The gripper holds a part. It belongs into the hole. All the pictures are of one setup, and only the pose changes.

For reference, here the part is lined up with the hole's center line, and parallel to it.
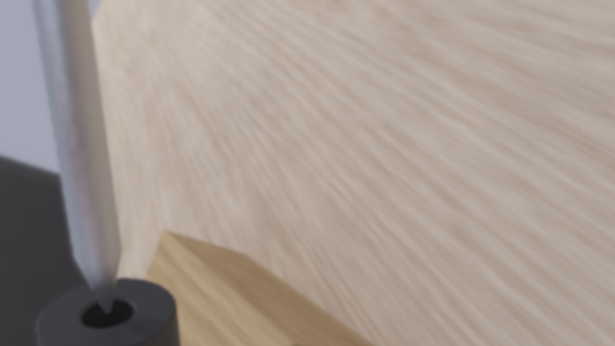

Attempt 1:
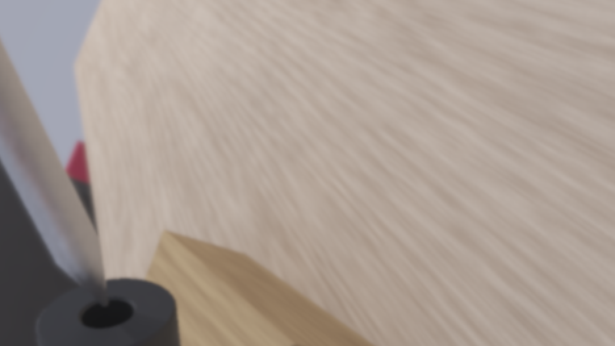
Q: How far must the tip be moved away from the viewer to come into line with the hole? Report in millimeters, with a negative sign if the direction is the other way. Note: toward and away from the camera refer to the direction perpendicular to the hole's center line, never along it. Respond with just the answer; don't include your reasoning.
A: -1.5

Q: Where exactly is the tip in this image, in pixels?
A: [105, 304]

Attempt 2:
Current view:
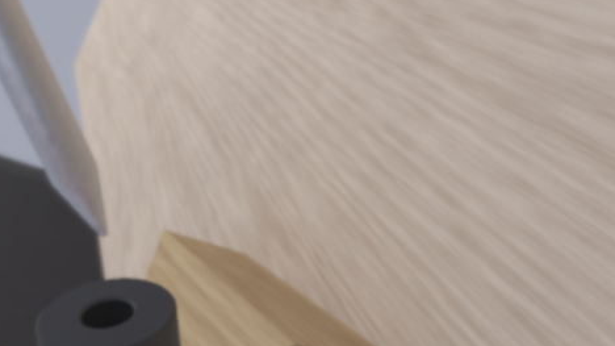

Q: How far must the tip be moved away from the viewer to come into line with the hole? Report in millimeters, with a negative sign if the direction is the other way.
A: -1.3

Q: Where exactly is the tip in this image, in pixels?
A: [105, 235]
